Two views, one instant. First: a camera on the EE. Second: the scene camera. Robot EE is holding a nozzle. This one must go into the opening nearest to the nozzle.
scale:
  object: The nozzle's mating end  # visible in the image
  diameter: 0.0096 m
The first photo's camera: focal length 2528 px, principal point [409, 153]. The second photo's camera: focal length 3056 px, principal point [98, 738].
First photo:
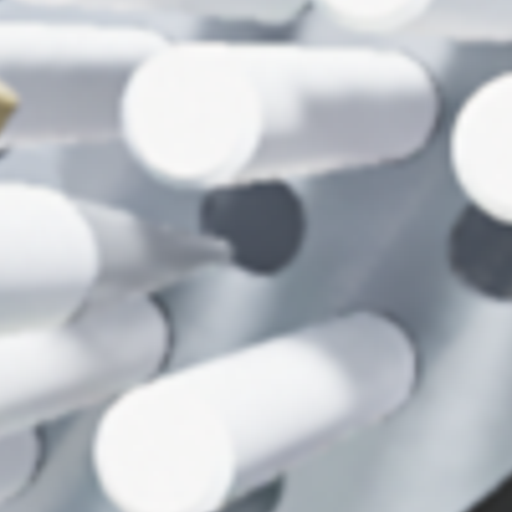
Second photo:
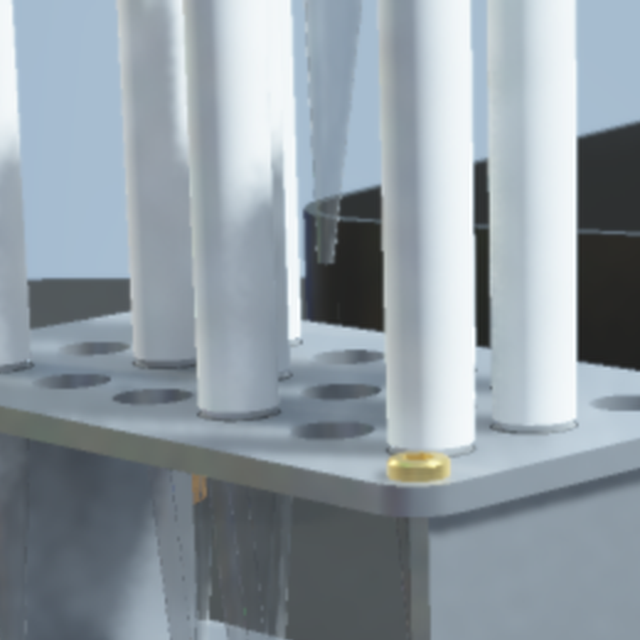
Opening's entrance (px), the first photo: [252, 223]
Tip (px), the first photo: [221, 252]
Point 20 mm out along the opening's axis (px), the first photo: [182, 237]
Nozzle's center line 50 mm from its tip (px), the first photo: [18, 262]
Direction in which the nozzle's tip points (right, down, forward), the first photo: [0.19, 0.03, 0.98]
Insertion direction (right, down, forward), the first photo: [0.23, -0.03, 0.97]
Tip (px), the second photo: [325, 262]
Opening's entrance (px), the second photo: [340, 391]
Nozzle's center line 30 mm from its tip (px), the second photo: [333, 11]
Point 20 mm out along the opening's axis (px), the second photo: [336, 230]
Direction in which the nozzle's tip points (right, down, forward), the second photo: [-0.01, 0.94, 0.34]
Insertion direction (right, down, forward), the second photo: [0.05, 0.95, 0.30]
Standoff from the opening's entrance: 16.5 mm
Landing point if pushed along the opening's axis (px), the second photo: [329, 395]
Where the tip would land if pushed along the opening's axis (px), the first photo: [275, 240]

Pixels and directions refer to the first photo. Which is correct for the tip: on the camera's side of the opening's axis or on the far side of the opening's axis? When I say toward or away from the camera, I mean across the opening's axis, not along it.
Camera's side

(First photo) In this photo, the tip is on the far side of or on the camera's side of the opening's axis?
Camera's side

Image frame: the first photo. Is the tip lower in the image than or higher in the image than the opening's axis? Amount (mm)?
Lower, 1.9 mm

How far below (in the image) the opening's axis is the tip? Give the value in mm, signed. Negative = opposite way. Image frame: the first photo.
1.9

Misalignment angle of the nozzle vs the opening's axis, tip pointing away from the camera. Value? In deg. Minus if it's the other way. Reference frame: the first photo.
3

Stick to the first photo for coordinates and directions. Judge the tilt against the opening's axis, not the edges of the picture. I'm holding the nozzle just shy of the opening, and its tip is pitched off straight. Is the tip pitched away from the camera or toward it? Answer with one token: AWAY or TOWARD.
AWAY

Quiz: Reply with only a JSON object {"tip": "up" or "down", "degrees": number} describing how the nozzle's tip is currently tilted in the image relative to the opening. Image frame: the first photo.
{"tip": "down", "degrees": 3}

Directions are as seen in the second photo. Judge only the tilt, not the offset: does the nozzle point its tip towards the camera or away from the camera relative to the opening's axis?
Away

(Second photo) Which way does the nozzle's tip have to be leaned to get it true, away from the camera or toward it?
Toward

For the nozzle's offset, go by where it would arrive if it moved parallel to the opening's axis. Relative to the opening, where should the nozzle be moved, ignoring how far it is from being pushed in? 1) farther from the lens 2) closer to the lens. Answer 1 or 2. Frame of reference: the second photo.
1

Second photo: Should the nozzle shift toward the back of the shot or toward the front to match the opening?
Toward the back
